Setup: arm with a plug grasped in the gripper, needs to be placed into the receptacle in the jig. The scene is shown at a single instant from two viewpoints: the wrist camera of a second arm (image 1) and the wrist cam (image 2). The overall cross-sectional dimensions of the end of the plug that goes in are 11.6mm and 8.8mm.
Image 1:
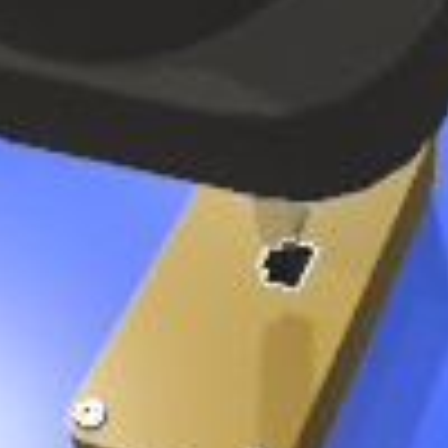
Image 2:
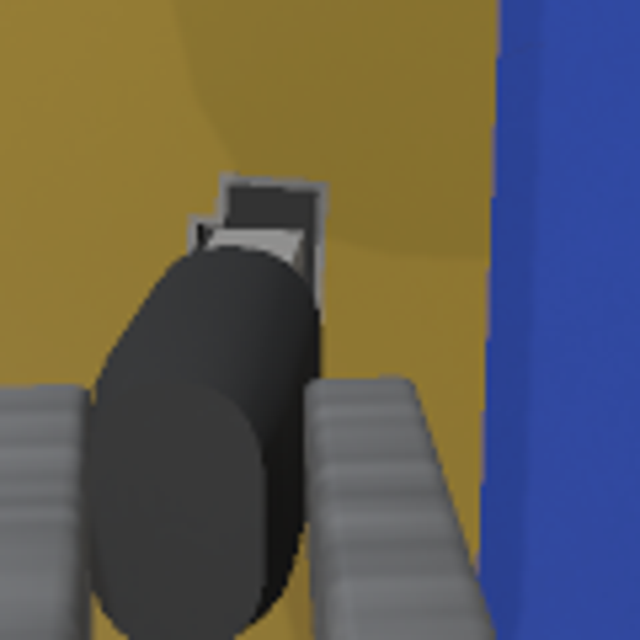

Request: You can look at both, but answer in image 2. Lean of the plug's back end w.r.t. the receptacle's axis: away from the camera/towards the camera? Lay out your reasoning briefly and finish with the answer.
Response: Tip at (262, 313)
30 mm back along its center line: (201, 454)
If it were straight, that would be at (255, 484)
The difference has a component of 25.4 px towards the camera
At about 18.43 px/mm, that's 25.4 / 18.43 = 1.4 mm
Its back end leans asin(1.4 / 30) = 3° that way, so its tip points away from the camera
Final answer: towards
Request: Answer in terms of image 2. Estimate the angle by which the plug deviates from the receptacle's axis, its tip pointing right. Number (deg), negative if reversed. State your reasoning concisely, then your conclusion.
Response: Tip at (262, 313)
30 mm back along its center line: (201, 454)
If it were straight, that would be at (255, 484)
The difference has a component of 54.9 px left
At about 17.03 px/mm, that's 54.9 / 17.03 = 3.2 mm
Its back end leans asin(3.2 / 30) = 6° that way, so its tip points right
Final answer: 6
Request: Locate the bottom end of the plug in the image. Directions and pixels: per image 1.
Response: (286, 230)
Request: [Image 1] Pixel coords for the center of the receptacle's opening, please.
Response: (290, 264)
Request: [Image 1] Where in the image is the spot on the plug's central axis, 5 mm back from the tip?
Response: (283, 212)
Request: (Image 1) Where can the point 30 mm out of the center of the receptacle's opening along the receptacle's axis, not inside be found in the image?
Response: (285, 161)
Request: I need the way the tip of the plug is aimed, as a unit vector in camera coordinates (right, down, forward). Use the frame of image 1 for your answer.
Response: [0.11, 0.63, 0.77]
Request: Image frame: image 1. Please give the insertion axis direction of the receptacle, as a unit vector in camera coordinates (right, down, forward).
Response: [0.03, 0.57, 0.82]
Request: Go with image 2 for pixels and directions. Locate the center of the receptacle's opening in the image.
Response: (268, 268)
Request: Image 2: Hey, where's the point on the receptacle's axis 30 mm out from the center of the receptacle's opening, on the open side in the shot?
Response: (263, 414)
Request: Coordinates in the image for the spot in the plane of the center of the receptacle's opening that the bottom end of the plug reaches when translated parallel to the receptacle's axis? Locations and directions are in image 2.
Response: (263, 269)
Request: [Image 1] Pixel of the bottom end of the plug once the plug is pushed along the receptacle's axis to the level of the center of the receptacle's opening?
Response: (288, 264)
